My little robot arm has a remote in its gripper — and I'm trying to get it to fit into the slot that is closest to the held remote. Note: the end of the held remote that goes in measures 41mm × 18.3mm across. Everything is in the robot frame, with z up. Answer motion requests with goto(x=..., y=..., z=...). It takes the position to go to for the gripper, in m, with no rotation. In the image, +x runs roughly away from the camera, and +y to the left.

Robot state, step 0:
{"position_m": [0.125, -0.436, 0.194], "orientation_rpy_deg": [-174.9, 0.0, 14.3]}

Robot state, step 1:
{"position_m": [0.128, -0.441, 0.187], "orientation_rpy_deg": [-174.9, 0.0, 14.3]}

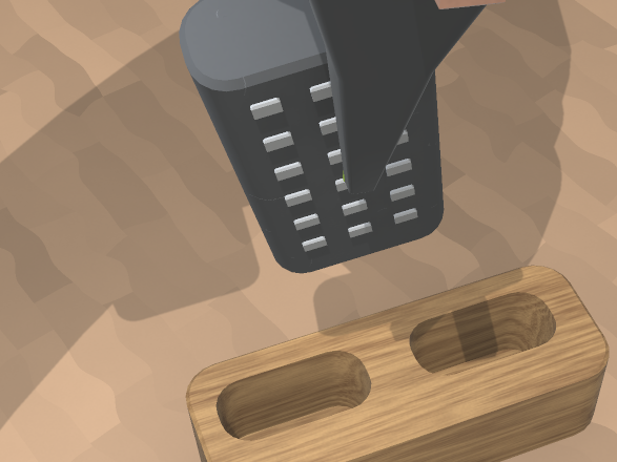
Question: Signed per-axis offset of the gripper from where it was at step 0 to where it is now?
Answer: [0.003, -0.005, -0.007]

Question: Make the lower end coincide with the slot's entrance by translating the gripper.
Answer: goto(x=0.127, y=-0.422, z=0.117)
